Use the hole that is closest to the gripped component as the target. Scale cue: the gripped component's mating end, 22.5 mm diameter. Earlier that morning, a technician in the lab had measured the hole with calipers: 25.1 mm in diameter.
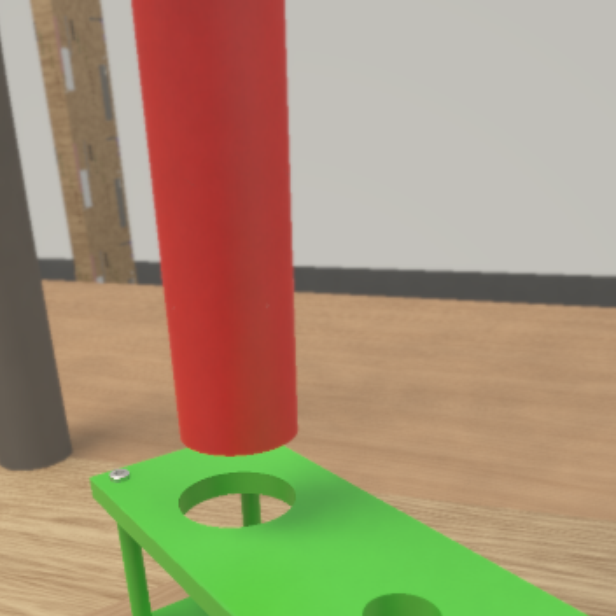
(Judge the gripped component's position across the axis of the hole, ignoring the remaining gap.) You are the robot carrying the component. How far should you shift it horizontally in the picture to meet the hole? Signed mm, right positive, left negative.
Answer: -1.4 mm
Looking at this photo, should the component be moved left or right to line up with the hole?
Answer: It should be moved left.
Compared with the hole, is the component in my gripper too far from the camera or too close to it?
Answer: It's too close to the camera.
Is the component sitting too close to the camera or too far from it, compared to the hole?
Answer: Too close
